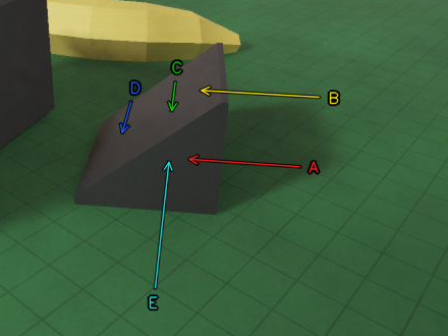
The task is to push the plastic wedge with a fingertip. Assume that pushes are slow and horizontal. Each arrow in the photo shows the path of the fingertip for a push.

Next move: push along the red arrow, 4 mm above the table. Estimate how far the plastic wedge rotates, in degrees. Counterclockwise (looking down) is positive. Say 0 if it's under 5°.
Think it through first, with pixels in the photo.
The push goes from (300, 166) to (189, 159).
In the photo, it goes mostly left.
The center of mass is at (171, 134). Projected to the push's height, it's at (170, 157).
The push's line passes through the center of mass.
Pushing left, through the center of mass, slides it with almost no turn.
Answer: 0
